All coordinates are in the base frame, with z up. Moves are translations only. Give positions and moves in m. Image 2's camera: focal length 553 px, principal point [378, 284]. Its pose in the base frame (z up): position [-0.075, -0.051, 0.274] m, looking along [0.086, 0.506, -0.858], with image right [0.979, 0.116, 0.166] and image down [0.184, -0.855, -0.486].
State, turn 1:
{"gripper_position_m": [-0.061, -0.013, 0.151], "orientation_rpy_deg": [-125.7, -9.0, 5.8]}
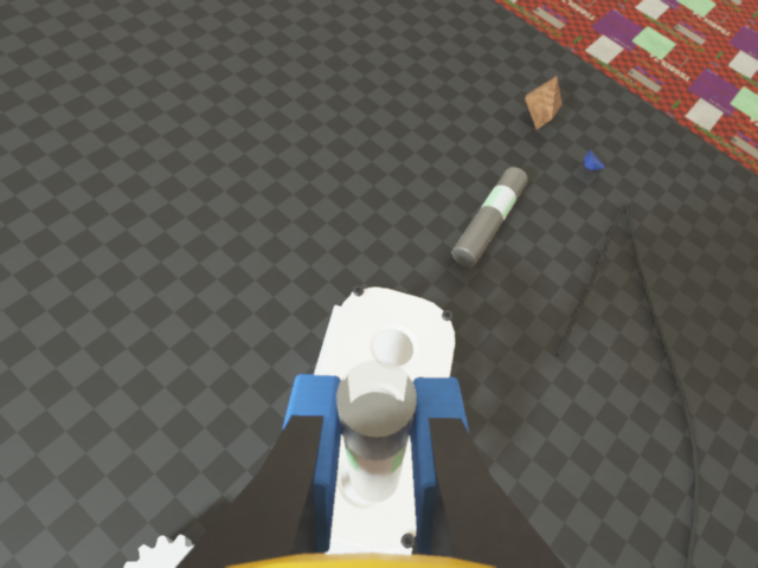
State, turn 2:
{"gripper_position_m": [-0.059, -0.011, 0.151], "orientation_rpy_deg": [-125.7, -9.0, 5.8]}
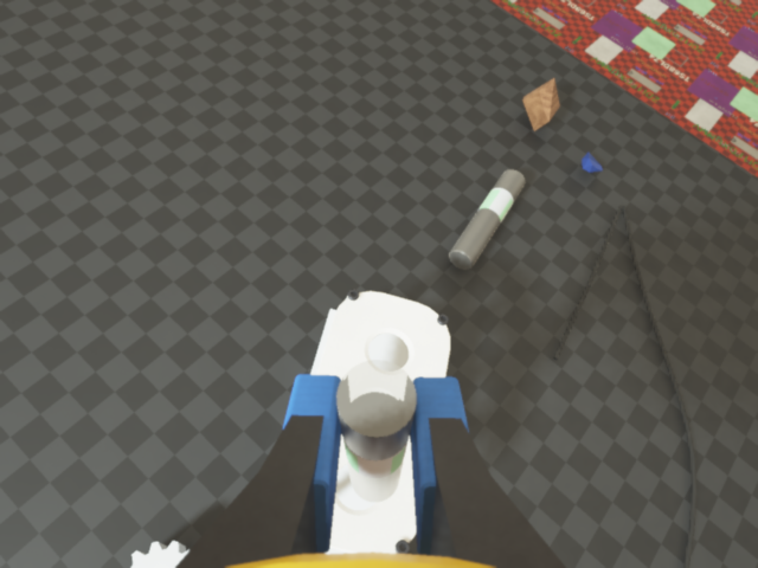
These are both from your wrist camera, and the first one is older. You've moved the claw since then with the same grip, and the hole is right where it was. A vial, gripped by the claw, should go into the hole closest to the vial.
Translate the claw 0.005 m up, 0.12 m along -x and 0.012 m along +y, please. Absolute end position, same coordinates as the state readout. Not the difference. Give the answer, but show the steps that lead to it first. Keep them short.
Now at [-0.059, -0.011, 0.151]
Move by [-0.120, 0.012, 0.005]
x: -0.059 - 0.120 = -0.179
y: -0.011 + 0.012 = 0.001
z: 0.151 + 0.005 = 0.156
Answer: [-0.179, 0.001, 0.156]

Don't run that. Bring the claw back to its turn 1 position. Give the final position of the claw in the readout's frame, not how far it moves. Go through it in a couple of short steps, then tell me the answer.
Now at [-0.059, -0.011, 0.151]
Move by [-0.002, -0.002, 0.000]
x: -0.059 - 0.002 = -0.061
y: -0.011 - 0.002 = -0.013
z: 0.151 + 0.000 = 0.151
Answer: [-0.061, -0.013, 0.151]

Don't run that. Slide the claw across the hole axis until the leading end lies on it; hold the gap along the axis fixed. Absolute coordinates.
[-0.061, -0.010, 0.151]
